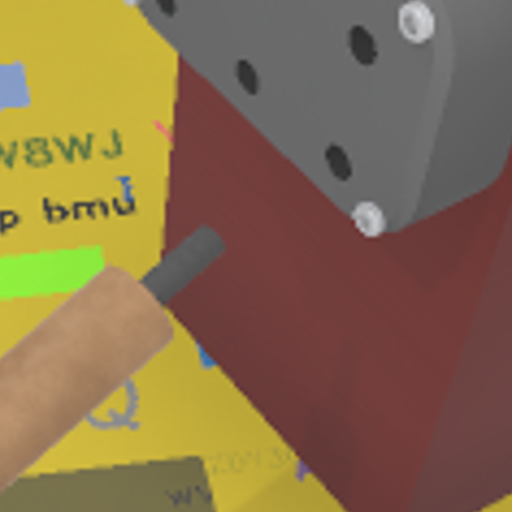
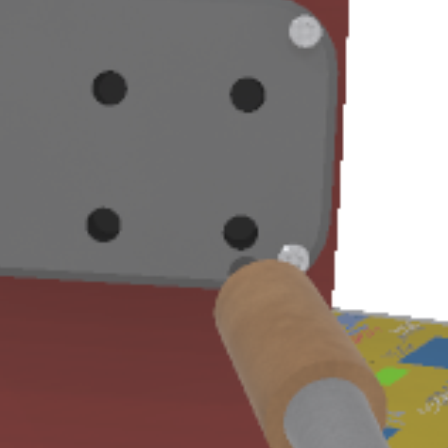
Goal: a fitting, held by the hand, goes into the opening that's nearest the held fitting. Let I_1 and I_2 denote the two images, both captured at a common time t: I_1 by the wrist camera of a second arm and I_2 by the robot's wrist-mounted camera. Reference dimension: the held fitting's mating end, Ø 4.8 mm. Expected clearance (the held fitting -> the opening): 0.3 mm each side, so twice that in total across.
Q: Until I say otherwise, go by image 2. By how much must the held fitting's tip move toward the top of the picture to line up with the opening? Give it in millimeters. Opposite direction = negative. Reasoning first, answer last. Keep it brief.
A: Tip at [245, 271], opening at [240, 232]
Gap along the axis ≈ 21.0 mm
Pushed straight in, it lands at [241, 253]
Its miss has a component of 20.6 px toward the bottom of the picture
Scale that way ≈ 6.47 px/mm
Offset = 20.6 / 6.47 = 3.2 mm
Final answer: 3.2
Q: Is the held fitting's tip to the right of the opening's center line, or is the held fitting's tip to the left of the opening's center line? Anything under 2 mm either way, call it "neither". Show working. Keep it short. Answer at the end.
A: Tip at [245, 271], opening at [240, 232]
Gap along the axis ≈ 21.0 mm
Pushed straight in, it lands at [241, 253]
Its miss has a component of 1.3 px to the right
Scale that way ≈ 6.5 px/mm
Offset = 1.3 / 6.5 = 0.2 mm
Final answer: neither
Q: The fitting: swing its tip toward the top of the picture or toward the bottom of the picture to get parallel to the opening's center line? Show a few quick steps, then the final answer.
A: Tip at [245, 271]
50 mm back along its center line: [336, 435]
If it were straight, that would be at [258, 338]
The difference has a component of 99.4 px toward the bottom of the picture
At about 9.62 px/mm, that's 99.4 / 9.62 = 10.3 mm
Its rear end leans asin(10.3 / 50) = 12° that way, so its tip points toward the top of the picture
Final answer: down
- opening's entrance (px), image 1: [338, 162]
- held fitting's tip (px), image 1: [213, 238]
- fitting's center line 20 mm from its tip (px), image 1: [107, 330]
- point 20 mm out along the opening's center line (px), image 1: [219, 218]
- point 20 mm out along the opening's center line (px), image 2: [244, 247]
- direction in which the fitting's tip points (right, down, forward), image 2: [0.01, -0.31, 0.95]
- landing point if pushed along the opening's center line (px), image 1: [336, 180]
